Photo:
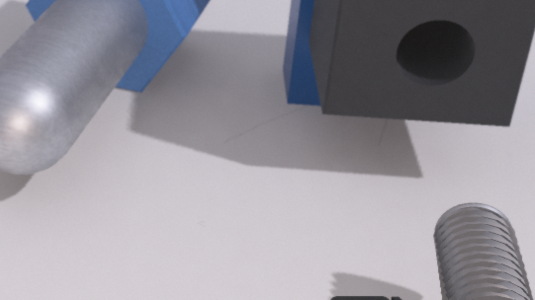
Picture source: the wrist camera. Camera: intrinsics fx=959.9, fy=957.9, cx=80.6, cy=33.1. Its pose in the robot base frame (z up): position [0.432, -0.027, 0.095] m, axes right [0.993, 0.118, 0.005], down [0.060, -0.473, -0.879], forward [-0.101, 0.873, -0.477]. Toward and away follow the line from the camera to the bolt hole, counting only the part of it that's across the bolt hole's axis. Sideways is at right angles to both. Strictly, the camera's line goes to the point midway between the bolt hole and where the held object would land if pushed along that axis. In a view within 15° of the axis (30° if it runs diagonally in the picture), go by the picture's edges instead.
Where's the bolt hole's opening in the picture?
(435, 53)

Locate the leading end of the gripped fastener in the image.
(473, 233)

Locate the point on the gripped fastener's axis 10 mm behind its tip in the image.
(482, 279)

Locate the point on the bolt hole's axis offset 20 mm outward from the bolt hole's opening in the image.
(467, 129)

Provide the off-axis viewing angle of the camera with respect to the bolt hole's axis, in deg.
32

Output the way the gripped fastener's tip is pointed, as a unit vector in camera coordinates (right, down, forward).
[0.25, -0.38, 0.89]

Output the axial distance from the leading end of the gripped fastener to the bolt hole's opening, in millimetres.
25.4

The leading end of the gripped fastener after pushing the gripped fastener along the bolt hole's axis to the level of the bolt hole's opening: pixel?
(433, 125)

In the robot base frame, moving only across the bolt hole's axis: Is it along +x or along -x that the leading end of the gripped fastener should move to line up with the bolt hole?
-x

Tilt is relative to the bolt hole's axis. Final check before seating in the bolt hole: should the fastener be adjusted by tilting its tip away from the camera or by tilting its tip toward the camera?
It should be adjusted by tilting its tip 8° toward the camera.

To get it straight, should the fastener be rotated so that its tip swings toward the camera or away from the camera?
Toward the camera

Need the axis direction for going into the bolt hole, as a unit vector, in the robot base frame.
[0.00, 1.00, 0.00]

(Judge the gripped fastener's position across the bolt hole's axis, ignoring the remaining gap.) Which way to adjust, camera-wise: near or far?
Near.

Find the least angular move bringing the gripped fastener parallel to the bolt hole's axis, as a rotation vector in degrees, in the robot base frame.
[5, 0, 8]

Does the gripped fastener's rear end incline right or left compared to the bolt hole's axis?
left

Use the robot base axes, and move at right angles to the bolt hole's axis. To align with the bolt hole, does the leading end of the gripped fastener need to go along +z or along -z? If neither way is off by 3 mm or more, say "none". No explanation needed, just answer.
+z
